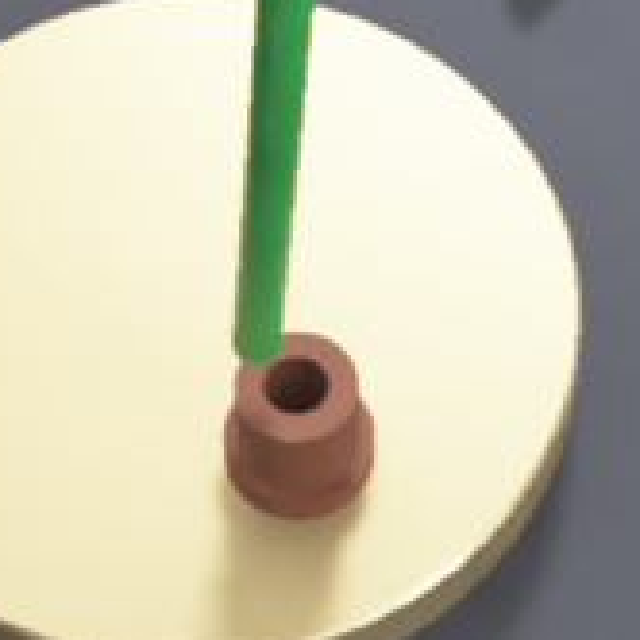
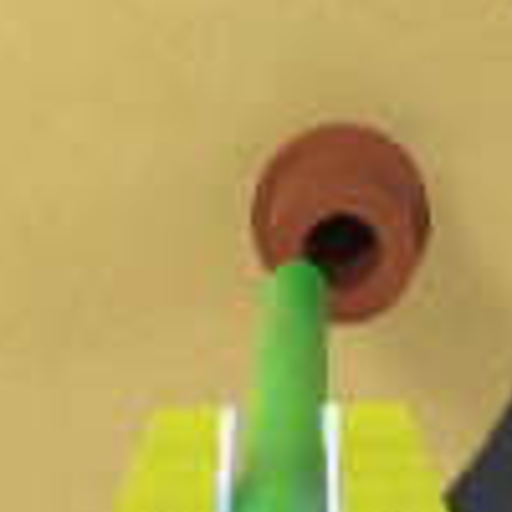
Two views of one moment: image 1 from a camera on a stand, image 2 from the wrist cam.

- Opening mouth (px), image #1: x=296, y=385
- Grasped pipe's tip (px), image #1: x=256, y=343
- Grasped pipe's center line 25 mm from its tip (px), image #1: x=267, y=218
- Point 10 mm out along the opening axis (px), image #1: x=293, y=343
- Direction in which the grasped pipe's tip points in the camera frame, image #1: [-0.03, 0.50, 0.87]
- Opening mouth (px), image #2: x=341, y=252
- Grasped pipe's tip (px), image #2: x=297, y=292
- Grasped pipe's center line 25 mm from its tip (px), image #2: x=294, y=339
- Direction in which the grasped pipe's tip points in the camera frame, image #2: [-0.01, 0.07, 1.00]
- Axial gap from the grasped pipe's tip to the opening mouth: 7 mm
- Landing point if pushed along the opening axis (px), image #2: x=298, y=274
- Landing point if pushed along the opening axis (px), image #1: x=258, y=370

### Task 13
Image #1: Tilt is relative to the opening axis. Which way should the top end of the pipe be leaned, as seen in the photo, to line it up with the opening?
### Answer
Left

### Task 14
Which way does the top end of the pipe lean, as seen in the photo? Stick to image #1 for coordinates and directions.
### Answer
Right

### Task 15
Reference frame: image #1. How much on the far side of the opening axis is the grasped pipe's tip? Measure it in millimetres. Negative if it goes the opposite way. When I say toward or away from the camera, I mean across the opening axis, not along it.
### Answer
2

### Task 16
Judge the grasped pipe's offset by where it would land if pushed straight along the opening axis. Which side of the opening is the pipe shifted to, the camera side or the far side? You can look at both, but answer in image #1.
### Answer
The far side, 2 mm.

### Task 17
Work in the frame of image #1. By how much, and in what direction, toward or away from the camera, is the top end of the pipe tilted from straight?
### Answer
4° away from the camera

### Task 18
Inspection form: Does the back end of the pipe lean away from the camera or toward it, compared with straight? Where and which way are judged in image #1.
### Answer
The back end leans 4° away from the camera.
